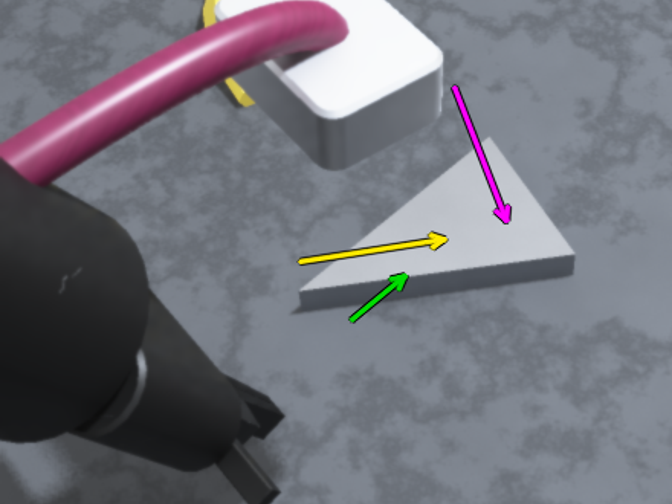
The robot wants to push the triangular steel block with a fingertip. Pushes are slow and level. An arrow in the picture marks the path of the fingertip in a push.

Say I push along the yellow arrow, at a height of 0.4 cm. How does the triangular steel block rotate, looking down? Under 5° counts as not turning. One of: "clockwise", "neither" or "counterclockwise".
counterclockwise
